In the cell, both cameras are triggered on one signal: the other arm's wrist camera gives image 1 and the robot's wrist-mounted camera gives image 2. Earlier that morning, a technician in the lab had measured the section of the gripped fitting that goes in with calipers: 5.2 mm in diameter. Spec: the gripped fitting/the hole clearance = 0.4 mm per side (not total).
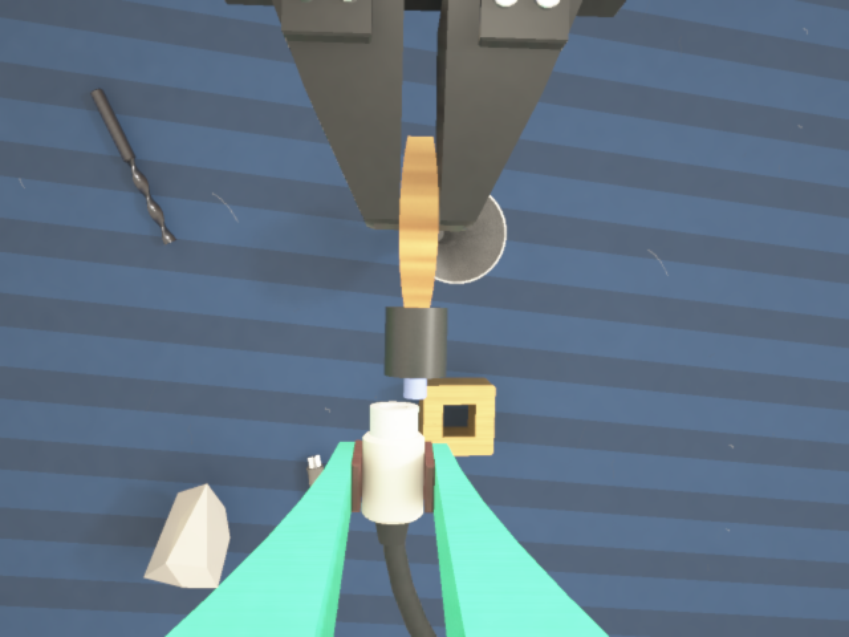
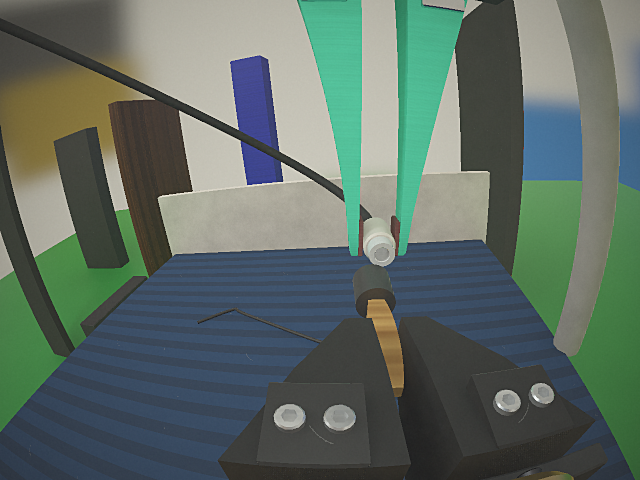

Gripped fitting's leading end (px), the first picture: [414, 397]
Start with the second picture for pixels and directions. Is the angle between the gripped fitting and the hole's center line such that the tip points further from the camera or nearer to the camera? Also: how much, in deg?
Nearer, 2°
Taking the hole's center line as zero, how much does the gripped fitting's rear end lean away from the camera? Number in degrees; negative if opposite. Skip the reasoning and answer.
2
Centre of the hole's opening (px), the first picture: [394, 406]
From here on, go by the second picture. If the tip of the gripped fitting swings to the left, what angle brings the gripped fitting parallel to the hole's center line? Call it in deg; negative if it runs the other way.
1
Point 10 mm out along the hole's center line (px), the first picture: [395, 360]
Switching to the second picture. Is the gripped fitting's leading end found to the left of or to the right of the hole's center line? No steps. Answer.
Left
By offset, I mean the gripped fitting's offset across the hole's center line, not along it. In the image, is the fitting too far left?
Yes
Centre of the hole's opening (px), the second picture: [382, 255]
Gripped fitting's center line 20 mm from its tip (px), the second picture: [375, 303]
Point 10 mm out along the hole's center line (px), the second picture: [386, 267]
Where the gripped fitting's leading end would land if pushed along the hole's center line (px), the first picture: [414, 400]
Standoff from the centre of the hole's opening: 0.6 mm
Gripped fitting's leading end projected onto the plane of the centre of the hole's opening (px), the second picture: [369, 271]
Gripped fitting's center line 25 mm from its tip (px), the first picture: [417, 287]
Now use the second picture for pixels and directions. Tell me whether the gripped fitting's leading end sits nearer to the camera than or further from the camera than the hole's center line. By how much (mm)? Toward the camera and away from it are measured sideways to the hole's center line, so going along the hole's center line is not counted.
Further, 5.9 mm
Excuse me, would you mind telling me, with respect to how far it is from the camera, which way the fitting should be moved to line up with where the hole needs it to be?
Nearer the camera
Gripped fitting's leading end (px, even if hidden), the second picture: [369, 272]
